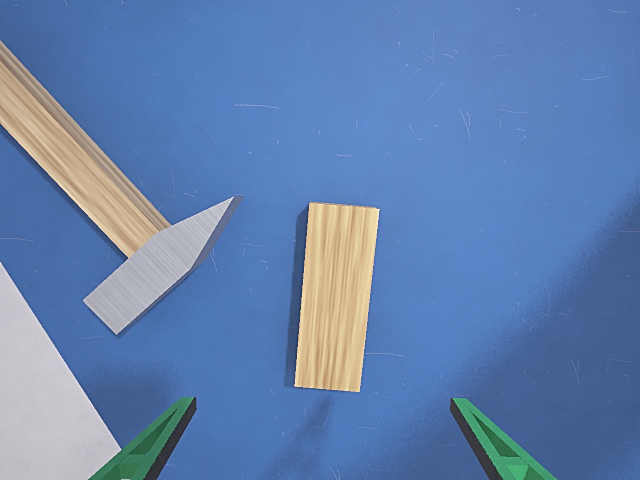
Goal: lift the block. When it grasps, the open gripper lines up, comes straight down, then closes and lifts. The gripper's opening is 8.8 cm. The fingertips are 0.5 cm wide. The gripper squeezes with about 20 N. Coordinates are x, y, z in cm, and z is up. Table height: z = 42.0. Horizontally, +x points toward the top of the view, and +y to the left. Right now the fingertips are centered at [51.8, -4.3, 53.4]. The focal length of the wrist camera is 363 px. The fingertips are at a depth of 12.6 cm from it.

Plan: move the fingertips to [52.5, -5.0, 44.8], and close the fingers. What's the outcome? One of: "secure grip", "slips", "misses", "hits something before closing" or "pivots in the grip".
misses

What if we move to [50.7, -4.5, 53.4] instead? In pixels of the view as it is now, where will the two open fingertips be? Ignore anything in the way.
[203, 433] and [454, 434]

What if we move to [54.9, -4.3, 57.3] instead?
[130, 378] and [515, 380]

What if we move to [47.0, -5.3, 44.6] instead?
[266, 392] and [412, 393]

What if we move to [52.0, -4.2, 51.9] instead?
[207, 377] and [436, 378]
